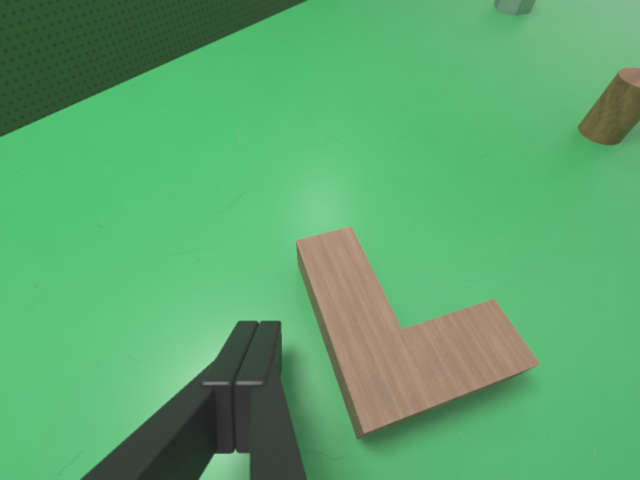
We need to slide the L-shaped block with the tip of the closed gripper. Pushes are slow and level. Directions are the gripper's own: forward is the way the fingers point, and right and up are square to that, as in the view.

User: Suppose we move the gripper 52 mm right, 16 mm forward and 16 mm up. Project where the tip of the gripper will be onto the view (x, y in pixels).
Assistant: (380, 293)

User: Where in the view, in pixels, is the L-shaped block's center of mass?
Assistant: (388, 331)

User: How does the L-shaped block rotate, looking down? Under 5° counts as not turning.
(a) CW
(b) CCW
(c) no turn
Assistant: a

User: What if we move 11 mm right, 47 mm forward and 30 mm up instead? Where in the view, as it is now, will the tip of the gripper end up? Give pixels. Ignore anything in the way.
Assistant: (294, 250)

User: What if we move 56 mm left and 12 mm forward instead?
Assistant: (135, 333)
